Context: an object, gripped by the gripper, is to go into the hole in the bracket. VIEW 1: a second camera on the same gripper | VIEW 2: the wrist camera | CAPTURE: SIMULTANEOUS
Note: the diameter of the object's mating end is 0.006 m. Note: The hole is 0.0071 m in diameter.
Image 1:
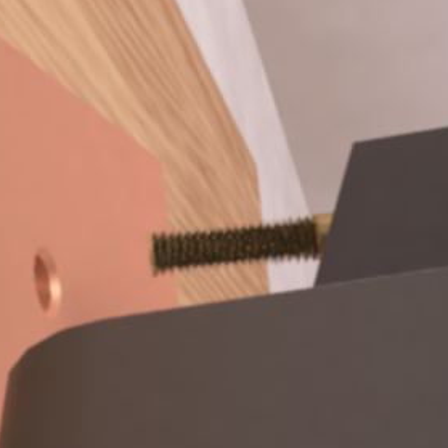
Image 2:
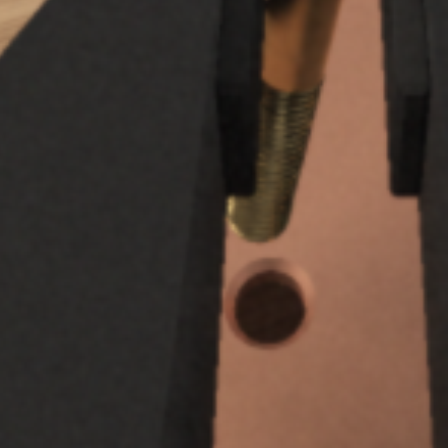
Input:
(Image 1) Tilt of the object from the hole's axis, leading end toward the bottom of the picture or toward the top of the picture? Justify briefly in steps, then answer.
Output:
Leading end at (150,254)
20 mm back along its center line: (314,237)
If it were straight, that would be at (313,228)
The difference has a component of 9.3 px toward the bottom of the picture
At about 8.33 px/mm, that's 9.3 / 8.33 = 1.1 mm
Its tail end leans asin(1.1 / 20) = 3° that way, so its leading end points toward the top of the picture
Answer: Up
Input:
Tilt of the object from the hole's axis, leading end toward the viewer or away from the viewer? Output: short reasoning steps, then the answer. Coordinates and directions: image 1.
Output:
If it were straight, the object would be seen about 76° from end-on
It's seen about 86° from end-on
Its tail end leans 86 - 76 = 10° away from the viewer, so its leading end points toward the viewer
Answer: Toward
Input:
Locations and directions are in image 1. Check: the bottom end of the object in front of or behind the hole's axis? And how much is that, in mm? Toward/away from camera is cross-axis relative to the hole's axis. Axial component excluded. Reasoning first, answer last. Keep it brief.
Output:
Image 1: leading end at (150,254), hole at (47,282)
Image 2: leading end at (257,215), hole at (269,301)
Let g be the gap along the axis, d the offset away from image 1's camera, and s the offset downward in image 1
s ≈ -1.5 mm
In image 1 it looks 12.6 mm out along the axis: 0.95 g + 0.33 d = 12.6
In image 2 it looks -0.7 mm across the axis (right is positive): 0.8 d + 0.6 s = -0.7
Solving: g = 13.2 mm, d = 0.2 mm
Answer: Behind, 0.2 mm
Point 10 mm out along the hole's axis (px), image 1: (126,270)
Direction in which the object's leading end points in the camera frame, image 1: [-0.99, 0.10, -0.03]
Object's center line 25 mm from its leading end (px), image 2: (299,23)
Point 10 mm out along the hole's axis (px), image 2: (266,247)
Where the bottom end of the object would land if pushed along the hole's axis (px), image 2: (262,288)
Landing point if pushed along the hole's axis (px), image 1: (46,270)
